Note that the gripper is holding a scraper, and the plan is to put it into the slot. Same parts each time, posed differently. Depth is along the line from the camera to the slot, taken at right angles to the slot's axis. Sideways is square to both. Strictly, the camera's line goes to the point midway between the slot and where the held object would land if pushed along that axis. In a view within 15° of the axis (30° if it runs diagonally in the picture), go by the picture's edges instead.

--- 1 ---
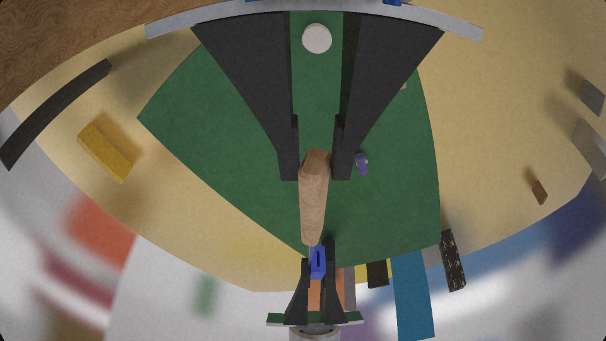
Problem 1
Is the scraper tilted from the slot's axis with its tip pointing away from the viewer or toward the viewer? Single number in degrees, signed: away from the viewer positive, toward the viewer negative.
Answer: -2

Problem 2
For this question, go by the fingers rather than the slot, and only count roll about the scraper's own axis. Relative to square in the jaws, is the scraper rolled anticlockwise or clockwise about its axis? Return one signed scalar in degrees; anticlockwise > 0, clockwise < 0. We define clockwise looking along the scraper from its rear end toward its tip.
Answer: -19

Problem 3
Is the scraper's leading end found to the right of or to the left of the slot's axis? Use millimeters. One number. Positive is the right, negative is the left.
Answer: -7

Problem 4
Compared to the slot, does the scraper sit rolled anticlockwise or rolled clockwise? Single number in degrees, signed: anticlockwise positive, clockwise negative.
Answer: -19

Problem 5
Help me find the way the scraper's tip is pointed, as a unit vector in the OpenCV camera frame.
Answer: [0.01, 0.68, 0.73]

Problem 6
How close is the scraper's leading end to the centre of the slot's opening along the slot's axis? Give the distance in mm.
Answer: Hard to tell at this size: about 0 to 8 mm. A closer look would settle it.

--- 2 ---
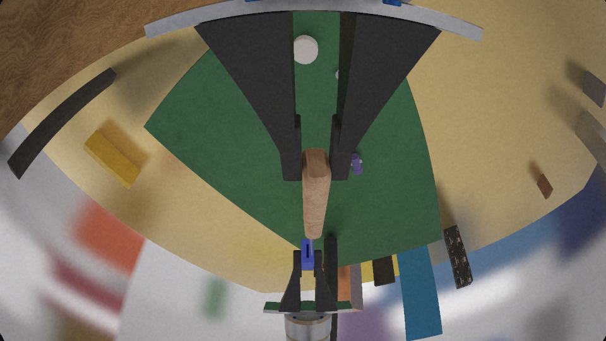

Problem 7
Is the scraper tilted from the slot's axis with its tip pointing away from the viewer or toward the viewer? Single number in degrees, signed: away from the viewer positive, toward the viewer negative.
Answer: 3

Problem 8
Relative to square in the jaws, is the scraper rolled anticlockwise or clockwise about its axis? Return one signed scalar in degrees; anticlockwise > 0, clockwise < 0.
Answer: 5

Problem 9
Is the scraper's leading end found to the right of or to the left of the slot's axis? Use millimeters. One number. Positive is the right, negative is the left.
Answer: 4

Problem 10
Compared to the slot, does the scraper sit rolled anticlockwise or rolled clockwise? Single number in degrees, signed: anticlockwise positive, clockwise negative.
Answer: 5

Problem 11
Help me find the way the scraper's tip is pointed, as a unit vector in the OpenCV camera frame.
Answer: [0.01, 0.61, 0.79]

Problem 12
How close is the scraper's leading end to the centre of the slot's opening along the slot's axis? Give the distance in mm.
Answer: Hard to tell at this size: about 5 to 33 mm. A closer look would settle it.

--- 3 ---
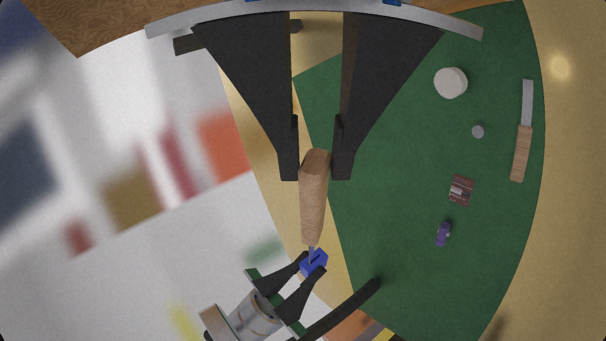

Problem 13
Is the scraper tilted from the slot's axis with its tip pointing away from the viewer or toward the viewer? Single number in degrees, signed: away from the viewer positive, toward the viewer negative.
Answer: 0

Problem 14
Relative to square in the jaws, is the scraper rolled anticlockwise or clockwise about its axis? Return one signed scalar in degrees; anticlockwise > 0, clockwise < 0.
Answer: -19

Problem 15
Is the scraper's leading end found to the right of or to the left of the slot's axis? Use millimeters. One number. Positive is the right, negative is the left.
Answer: -3

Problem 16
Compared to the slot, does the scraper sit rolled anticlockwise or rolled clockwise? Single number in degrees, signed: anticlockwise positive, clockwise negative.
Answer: 31

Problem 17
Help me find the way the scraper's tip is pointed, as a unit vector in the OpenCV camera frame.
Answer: [0.02, 0.68, 0.73]

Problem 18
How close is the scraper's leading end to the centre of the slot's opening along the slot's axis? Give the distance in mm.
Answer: Hard to tell at this size: about 0 to 20 mm. A closer look would settle it.

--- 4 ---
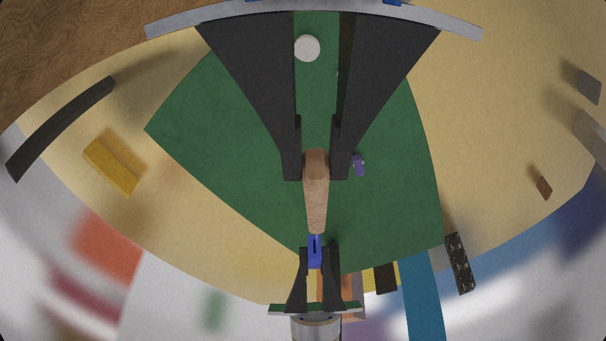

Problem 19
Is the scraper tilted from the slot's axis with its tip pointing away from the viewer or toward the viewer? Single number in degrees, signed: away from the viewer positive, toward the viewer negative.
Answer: 10

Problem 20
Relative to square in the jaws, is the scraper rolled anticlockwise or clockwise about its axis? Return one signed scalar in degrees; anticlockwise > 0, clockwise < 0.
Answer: 0

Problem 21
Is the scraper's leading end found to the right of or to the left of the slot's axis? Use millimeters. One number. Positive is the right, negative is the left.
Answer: 2

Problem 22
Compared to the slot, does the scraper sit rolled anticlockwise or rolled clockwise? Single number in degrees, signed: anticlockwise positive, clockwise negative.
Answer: -1

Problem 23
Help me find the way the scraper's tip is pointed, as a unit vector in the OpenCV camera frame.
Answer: [0.06, 0.56, 0.83]

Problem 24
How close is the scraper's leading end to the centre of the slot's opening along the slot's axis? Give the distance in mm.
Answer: Hard to tell at this size: about 0 to 19 mm. A closer look would settle it.

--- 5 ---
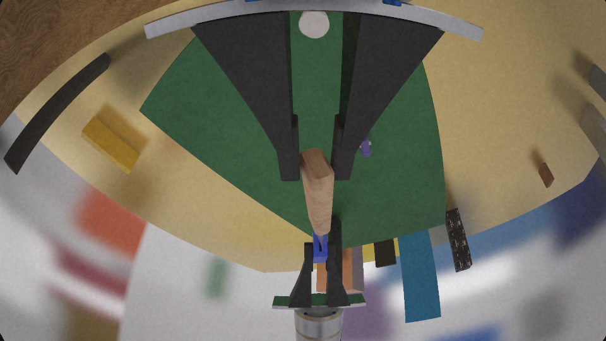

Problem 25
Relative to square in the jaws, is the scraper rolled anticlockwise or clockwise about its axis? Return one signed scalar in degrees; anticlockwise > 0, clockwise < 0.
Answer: 19

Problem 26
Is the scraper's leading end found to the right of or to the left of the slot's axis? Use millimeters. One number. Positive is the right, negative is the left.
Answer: 0

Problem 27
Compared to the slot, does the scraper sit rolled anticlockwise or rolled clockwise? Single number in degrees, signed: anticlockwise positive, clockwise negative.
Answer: 19

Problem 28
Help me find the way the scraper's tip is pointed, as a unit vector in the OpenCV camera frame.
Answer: [0.08, 0.58, 0.81]

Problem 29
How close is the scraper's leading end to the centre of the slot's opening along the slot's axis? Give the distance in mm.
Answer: Hard to tell at this size: about 0 to 9 mm. A closer look would settle it.

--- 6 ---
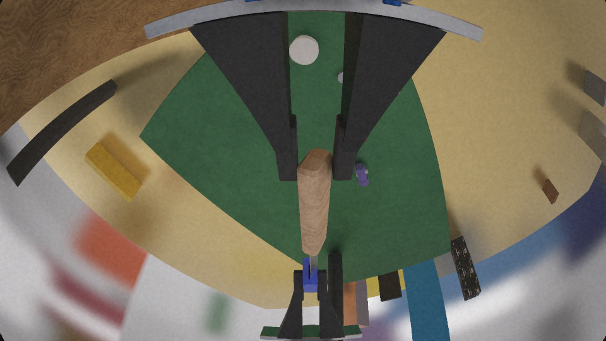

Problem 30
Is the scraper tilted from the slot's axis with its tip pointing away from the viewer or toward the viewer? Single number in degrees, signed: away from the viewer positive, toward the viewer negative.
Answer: -5

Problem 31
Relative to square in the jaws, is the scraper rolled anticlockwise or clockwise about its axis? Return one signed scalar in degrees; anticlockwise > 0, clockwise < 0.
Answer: -25

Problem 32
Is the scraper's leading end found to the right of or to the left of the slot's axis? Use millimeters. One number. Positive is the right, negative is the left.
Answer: 4

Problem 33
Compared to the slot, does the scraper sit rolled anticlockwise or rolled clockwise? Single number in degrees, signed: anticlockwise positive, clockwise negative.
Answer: -25

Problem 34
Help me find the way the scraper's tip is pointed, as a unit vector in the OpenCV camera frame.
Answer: [0.03, 0.77, 0.64]

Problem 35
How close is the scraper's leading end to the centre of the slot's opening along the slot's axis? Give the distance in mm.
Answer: Hard to tell at this size: about 0 to 9 mm. A closer look would settle it.

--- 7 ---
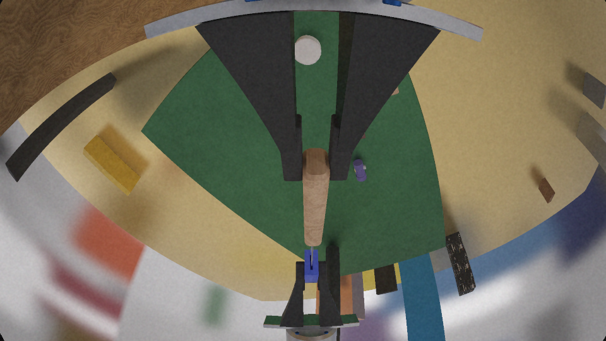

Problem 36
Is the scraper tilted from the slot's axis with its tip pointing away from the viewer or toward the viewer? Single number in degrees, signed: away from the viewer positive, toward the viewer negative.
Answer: 0

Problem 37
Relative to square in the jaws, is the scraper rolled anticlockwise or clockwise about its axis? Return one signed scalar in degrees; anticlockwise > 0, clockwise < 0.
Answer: 0

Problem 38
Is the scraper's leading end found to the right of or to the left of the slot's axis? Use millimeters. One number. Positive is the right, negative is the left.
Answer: 0

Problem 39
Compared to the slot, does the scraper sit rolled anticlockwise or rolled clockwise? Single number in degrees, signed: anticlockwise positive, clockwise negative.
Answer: 0

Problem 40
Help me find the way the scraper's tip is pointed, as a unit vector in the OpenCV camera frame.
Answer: [0.01, 0.68, 0.73]

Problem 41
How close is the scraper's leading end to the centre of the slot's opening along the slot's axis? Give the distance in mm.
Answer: Hard to tell at this size: about 0 to 19 mm. A closer look would settle it.

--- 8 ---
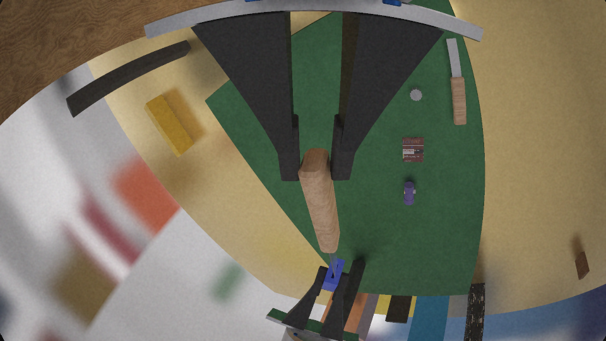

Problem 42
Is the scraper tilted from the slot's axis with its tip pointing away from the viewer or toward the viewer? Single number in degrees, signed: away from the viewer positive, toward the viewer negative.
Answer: 0

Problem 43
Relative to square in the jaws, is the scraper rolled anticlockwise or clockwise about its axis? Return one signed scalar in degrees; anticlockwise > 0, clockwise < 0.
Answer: -14

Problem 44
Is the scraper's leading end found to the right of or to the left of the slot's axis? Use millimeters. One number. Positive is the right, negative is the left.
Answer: 1

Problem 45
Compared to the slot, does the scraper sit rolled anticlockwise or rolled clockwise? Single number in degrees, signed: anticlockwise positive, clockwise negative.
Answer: 7

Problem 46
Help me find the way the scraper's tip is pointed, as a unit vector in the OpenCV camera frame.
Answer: [0.20, 0.74, 0.64]

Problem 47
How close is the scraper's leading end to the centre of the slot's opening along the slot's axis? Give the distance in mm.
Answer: Hard to tell at this size: about 0 to 20 mm. A closer look would settle it.
